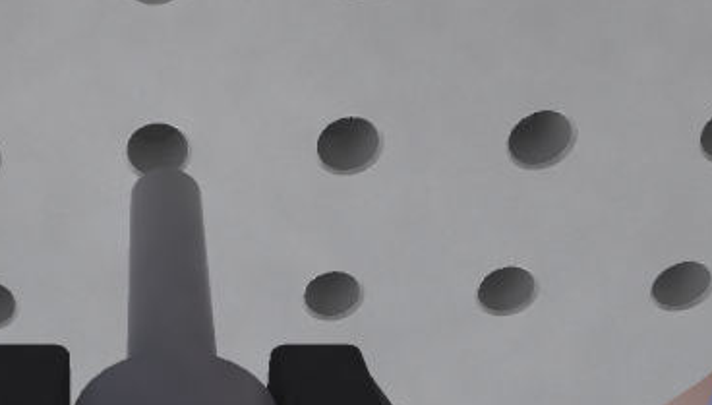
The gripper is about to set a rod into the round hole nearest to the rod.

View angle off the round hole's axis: 30°
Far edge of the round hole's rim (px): (159, 177)
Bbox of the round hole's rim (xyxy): [126, 124, 188, 177]
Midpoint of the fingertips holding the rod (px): (168, 394)
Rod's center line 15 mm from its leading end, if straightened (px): (175, 297)
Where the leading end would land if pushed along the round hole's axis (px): (157, 108)
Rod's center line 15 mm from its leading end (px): (169, 300)
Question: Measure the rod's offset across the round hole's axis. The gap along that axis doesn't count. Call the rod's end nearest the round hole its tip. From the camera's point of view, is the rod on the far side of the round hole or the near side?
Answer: The near side
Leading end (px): (165, 198)
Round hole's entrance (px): (157, 151)
